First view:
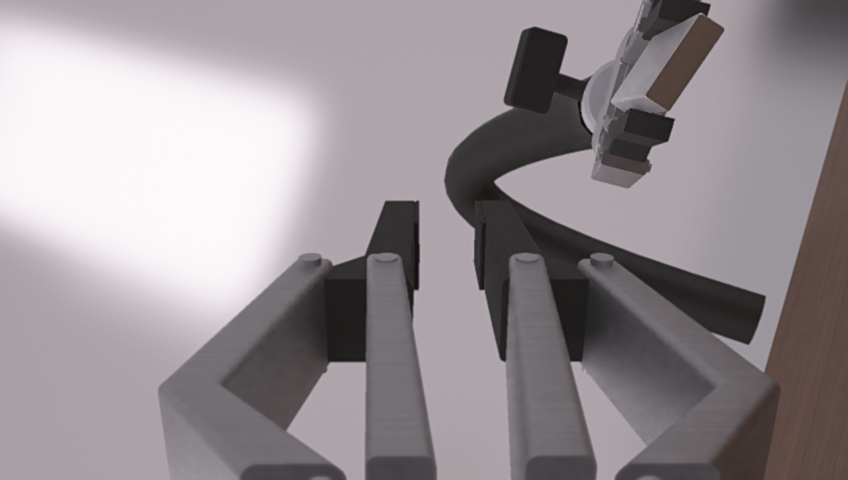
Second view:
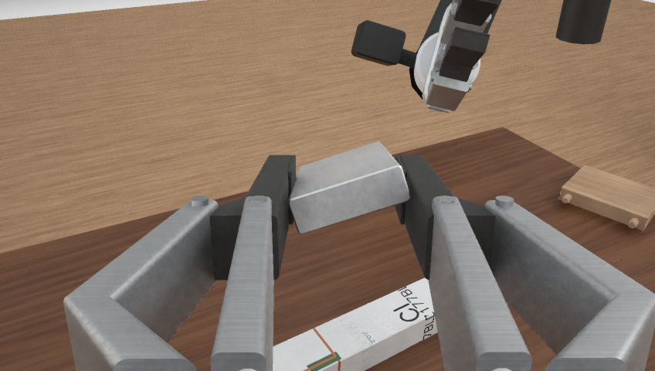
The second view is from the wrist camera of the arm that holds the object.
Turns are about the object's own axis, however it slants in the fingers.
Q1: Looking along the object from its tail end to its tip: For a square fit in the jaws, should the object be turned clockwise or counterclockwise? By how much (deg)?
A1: clockwise, 18°
